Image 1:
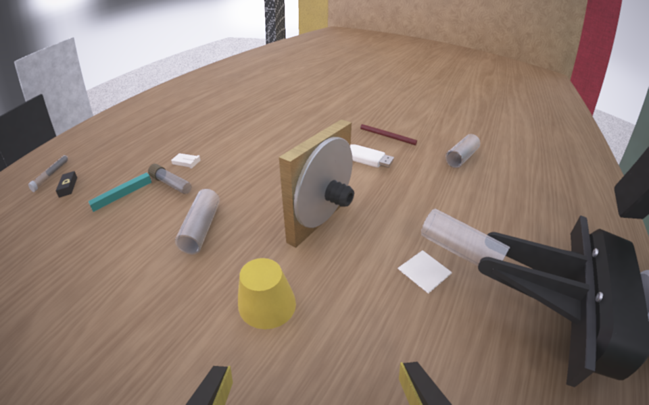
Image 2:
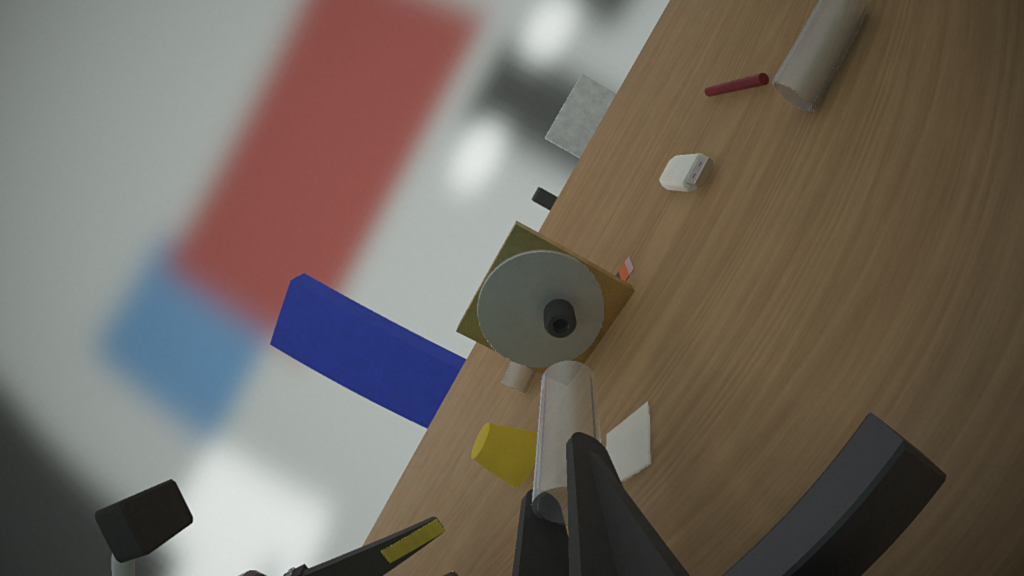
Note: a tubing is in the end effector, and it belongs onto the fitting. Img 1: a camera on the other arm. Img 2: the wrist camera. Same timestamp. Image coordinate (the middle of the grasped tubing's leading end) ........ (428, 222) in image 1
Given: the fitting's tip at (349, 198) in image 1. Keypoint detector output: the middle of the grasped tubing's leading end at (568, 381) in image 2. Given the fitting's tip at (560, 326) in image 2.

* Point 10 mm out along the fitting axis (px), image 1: (363, 204)
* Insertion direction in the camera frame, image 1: [-0.81, -0.36, 0.45]
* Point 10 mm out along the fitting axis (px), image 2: (562, 337)
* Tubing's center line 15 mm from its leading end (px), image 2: (568, 413)
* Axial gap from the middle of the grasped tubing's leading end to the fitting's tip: 51.1 mm
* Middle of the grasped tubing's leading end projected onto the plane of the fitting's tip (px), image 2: (559, 315)
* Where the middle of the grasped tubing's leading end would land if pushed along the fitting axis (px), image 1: (353, 190)

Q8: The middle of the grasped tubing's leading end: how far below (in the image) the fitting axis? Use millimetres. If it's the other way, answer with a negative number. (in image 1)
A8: -5.1

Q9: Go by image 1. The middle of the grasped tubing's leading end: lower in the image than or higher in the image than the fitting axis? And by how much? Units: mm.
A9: 5.1 mm higher

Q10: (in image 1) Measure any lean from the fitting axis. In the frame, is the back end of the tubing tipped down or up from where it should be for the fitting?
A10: down

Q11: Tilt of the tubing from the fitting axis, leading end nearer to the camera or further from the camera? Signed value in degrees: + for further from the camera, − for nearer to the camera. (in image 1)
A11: 5.3

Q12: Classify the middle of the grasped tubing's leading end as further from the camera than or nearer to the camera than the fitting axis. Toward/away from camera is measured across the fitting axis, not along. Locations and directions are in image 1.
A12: Further

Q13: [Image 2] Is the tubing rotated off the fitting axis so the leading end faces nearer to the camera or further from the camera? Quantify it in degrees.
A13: 5.4° nearer

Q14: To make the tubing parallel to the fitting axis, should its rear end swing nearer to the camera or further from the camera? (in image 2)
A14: Nearer
